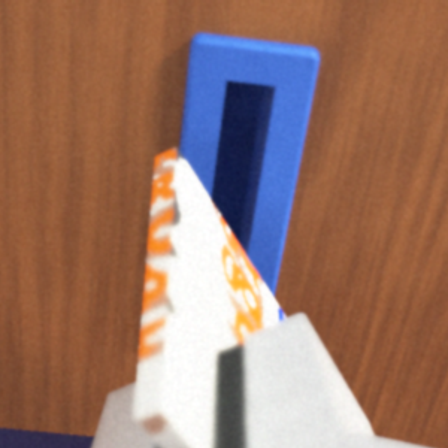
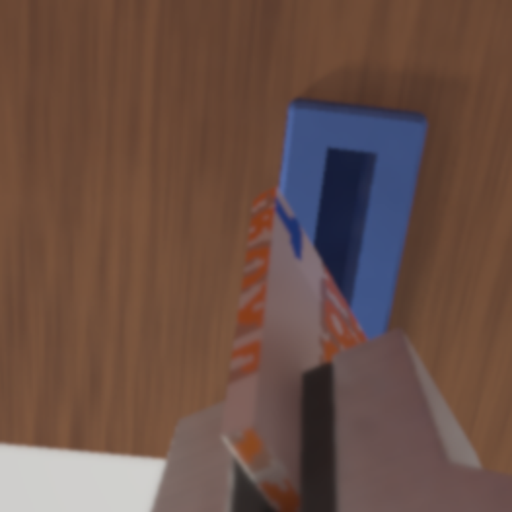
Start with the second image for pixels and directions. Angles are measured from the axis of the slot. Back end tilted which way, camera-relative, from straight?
Toward the camera.
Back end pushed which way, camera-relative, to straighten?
Away from the camera.
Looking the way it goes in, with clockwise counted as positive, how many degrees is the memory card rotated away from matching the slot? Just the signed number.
-35
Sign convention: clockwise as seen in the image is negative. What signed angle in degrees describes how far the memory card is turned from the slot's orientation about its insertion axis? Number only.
35
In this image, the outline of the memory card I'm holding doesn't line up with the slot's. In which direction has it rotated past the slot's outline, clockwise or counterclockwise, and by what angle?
Counterclockwise, 35°.
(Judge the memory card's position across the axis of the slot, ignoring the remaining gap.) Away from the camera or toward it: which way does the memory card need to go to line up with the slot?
away
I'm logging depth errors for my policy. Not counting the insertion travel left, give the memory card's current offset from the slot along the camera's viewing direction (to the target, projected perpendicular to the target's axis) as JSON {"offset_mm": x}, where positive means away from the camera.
{"offset_mm": -1.2}
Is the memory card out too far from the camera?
No
